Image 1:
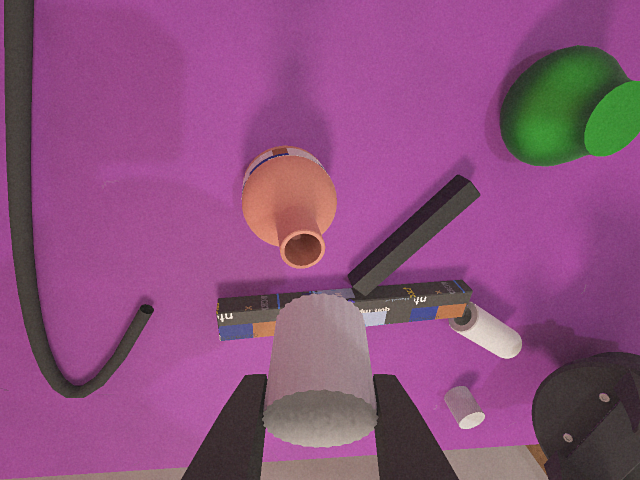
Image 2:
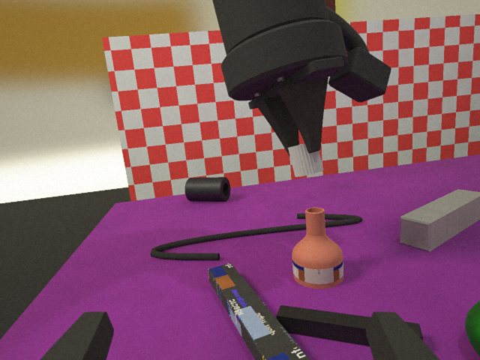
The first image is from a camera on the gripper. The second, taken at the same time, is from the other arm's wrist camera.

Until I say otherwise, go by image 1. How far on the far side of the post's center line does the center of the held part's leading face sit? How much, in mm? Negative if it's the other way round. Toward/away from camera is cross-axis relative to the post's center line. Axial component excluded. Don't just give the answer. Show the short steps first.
Image 1: leading end at (320,325), post at (303,250)
Image 2: leading end at (309,173), post at (314,210)
Let g be the gap along the axis, d the offset away from image 1's camera, and s the offset to the right in image 1
s ≈ -0.8 mm
In image 1 it looks 17.8 mm out along the axis: 0.53 g + 0.84 d + 0.01 s = 17.8
In image 2 it looks 26.5 mm out along the axis: 0.95 g - 0.23 d - 0.21 s = 26.5
Solving: g = 28.5 mm, d = 3.2 mm
=> +3.2
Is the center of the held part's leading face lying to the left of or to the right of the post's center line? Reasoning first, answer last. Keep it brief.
Leading end at (320,325), post at (303,250)
Gap along the axis ≈ 28.4 mm
Pushed straight on, it lands at (302,258)
Its miss has a component of 2.6 px to the left
Scale that way ≈ 3.29 px/mm
Offset = 2.6 / 3.29 = 0.8 mm
=> Left
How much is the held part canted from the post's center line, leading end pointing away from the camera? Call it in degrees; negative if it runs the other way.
-3
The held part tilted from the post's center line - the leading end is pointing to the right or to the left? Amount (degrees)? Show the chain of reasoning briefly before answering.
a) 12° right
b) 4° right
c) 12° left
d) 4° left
Leading end at (320,325)
20 mm back along its center line: (320,413)
If it were straight, that would be at (341,405)
The difference has a component of 22.4 px to the left
At about 5.62 px/mm, that's 22.4 / 5.62 = 4.0 mm
Its rear end leans asin(4.0 / 20) = 12° that way, so its leading end points to the right
=> a
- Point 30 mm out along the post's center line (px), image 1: (322,319)
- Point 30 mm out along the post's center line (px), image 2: (312,170)
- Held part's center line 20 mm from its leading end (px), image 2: (302,146)
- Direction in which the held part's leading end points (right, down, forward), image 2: [0.25, 0.97, 0.07]
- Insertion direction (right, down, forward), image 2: [0.10, 0.97, 0.21]
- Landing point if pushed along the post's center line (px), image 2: (311,211)
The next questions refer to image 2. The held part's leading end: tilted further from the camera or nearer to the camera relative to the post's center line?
Nearer
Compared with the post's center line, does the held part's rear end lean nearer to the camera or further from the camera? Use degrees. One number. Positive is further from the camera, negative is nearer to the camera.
+6
